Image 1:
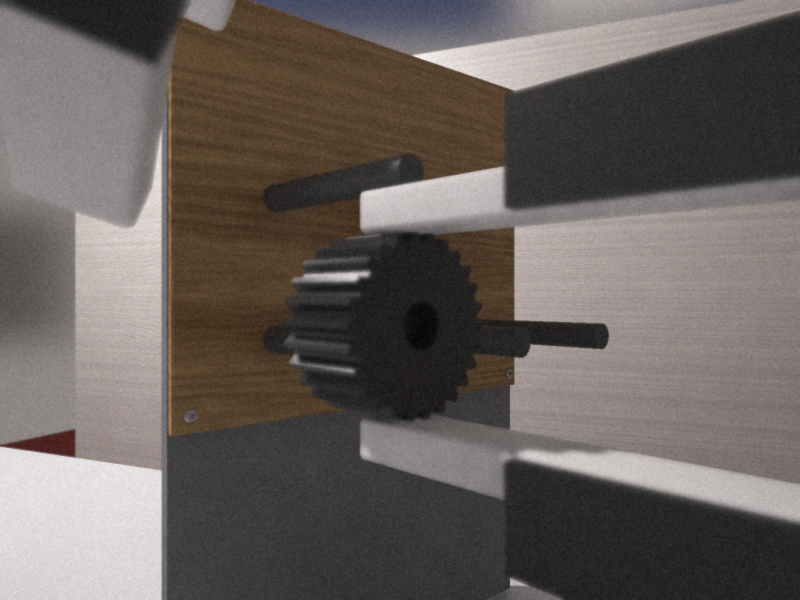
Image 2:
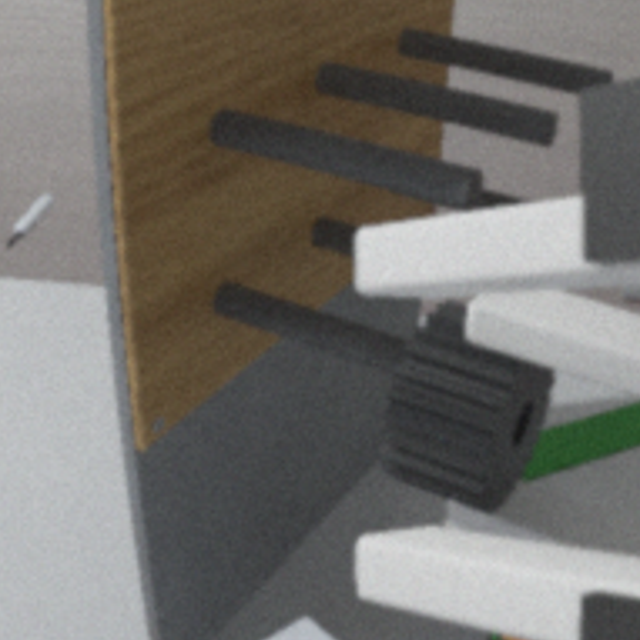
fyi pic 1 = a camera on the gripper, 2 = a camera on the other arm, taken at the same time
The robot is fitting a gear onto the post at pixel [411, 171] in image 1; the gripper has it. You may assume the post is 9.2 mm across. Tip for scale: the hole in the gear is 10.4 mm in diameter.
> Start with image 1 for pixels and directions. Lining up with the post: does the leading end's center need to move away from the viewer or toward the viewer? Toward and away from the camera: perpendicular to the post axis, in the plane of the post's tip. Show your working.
Image 1: leading end at x=354, y=322, post at x=411, y=171
Image 2: leading end at x=424, y=390, post at x=474, y=190
Let g be the gap along the axis, d the offset away from image 1's camera, and s the offset downward in image 1
s ≈ 35.9 mm
In image 1 it looks -19.8 mm out along the axis: 0.7 g + 0.7 d - 0.11 s = -19.8
In image 2 it looks 0.7 mm out along the axis: 0.94 g + 0.29 d + 0.18 s = 0.7
Solving: g = 1.2 mm, d = -23.9 mm
Answer: away
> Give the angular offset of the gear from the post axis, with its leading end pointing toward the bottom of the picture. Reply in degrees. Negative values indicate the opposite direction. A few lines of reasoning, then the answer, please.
Leading end at x=354, y=322
20 mm back along its center line: x=413, y=325
If it were straight, that would be at x=413, y=325
The difference has a component of 0.0 px toward the bottom of the picture
At about 4.65 px/mm, that's 0.0 / 4.65 = 0.0 mm
Its rear end leans asin(0.0 / 20) = 0° that way
Answer: 0
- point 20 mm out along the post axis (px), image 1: x=470, y=159
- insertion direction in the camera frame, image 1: [-0.68, 0.00, 0.74]
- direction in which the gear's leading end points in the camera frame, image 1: [-0.68, 0.00, 0.74]
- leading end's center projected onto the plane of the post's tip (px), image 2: x=418, y=387
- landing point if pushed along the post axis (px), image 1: x=350, y=322
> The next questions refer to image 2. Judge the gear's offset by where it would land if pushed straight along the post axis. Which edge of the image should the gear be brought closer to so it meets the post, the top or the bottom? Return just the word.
top
